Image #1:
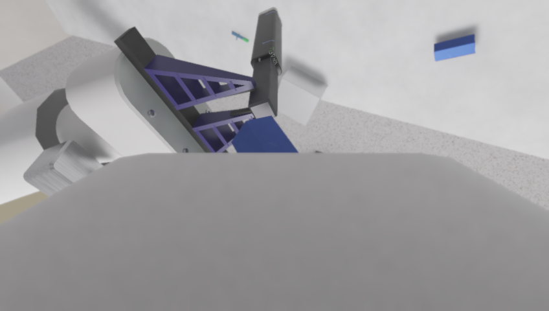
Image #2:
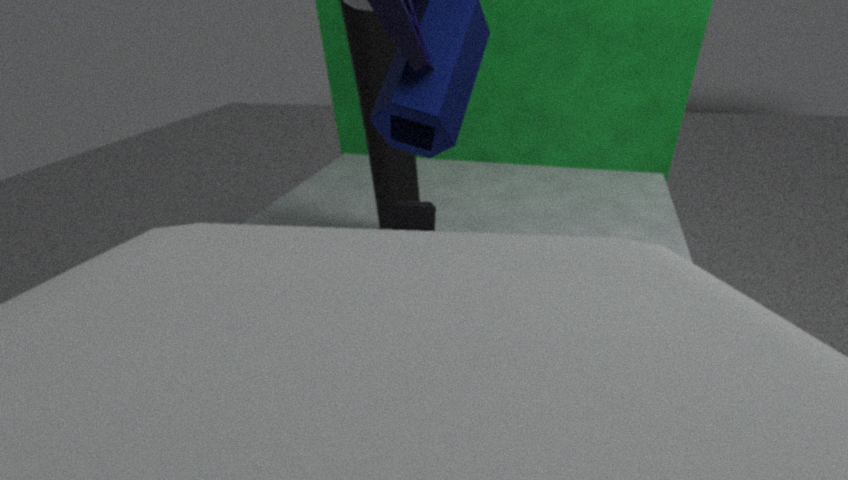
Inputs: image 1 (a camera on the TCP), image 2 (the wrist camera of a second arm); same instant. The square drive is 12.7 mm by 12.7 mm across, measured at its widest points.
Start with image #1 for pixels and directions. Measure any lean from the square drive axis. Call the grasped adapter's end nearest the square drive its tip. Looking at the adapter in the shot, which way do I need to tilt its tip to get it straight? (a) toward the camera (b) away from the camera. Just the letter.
b
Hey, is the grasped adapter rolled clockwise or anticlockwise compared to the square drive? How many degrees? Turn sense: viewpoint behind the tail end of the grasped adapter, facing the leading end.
1° clockwise
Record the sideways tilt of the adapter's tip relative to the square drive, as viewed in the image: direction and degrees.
Left, 29°
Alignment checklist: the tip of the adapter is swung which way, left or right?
left
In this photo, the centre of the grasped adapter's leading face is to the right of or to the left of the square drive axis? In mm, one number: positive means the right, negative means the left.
-2.4
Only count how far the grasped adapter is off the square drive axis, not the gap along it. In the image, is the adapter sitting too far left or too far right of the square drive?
Left
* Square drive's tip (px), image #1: (262, 112)
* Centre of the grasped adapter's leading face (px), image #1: (256, 135)
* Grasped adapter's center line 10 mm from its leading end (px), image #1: (265, 149)
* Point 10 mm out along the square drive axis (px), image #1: (261, 123)
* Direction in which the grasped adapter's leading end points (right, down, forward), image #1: [-0.46, -0.70, 0.55]
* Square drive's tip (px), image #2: (414, 201)
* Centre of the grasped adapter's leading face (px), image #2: (411, 133)
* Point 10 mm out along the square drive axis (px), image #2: (415, 167)
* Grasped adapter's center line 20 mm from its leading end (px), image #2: (430, 79)
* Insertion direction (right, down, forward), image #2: [-0.04, 0.99, 0.12]
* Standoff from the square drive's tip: 19.7 mm
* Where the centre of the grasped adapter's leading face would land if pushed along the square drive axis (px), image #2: (409, 201)
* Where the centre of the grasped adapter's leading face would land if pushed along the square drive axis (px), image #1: (258, 111)
